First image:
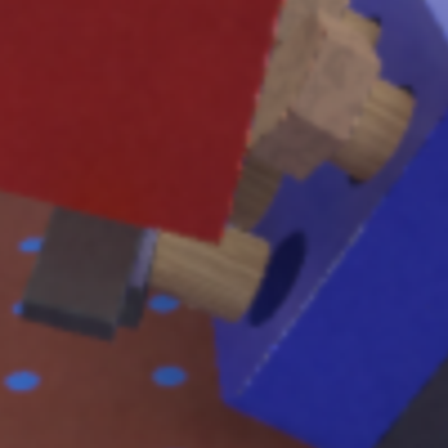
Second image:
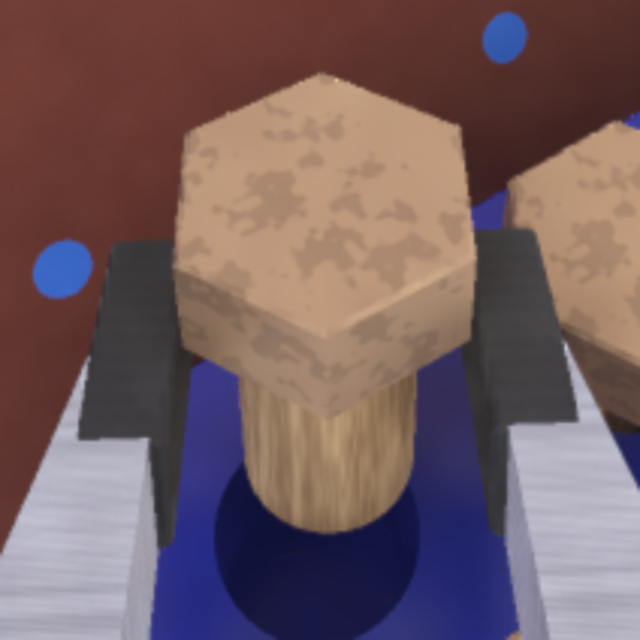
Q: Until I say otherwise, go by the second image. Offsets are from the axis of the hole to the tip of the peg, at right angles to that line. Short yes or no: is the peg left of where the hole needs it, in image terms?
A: No
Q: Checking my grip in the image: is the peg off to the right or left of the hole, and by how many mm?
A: Right, 1.6 mm
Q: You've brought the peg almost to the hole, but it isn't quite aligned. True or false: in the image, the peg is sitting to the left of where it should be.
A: False
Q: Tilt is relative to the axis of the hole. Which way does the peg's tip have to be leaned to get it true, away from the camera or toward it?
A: Away
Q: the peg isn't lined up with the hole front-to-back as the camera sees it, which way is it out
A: back, away from the camera
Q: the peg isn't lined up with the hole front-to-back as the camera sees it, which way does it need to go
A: forward, toward the camera
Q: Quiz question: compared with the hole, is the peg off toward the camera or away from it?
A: Away from it
